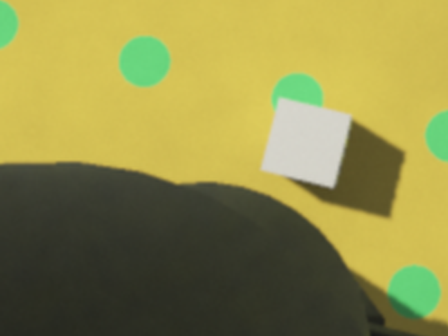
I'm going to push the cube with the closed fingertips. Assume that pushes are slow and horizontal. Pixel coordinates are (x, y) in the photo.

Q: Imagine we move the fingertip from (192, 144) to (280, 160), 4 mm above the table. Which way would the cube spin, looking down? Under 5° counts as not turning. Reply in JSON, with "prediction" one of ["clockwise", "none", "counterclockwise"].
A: {"prediction": "counterclockwise"}

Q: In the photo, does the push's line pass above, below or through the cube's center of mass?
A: Below it

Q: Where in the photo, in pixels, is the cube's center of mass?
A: (309, 142)

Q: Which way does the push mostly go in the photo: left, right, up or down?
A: right
